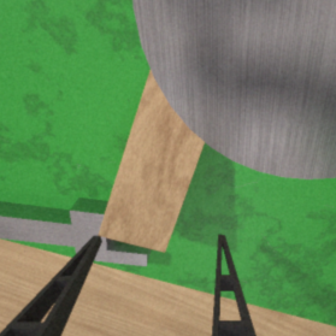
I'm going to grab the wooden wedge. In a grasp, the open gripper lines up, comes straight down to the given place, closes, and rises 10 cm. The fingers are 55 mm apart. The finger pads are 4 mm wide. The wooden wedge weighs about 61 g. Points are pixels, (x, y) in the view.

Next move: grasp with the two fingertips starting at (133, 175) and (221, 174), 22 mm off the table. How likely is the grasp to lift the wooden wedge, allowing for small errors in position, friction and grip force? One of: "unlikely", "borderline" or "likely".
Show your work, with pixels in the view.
Way in: a finger hits the wooden wedge at (125, 184).
Answer: unlikely
